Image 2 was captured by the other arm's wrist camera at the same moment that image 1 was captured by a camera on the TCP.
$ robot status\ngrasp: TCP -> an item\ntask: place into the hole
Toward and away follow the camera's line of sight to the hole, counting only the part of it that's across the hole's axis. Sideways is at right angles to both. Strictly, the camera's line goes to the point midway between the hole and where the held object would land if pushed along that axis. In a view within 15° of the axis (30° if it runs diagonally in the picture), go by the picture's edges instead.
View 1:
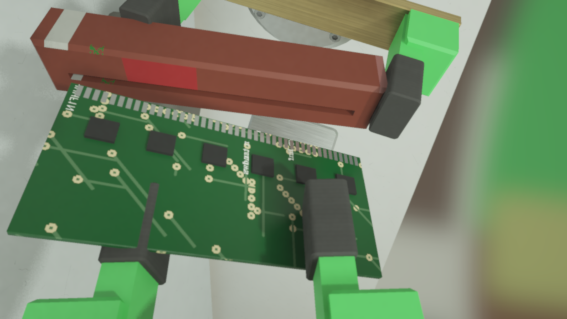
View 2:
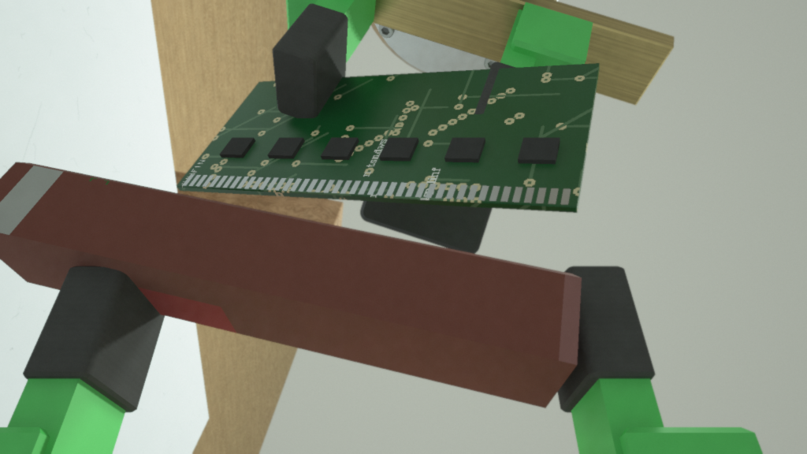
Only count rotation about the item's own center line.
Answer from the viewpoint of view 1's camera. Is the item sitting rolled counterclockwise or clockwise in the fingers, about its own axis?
clockwise

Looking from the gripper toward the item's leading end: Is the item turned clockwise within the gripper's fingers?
yes

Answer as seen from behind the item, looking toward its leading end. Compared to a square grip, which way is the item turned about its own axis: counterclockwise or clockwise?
clockwise

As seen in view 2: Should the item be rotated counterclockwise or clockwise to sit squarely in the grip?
clockwise
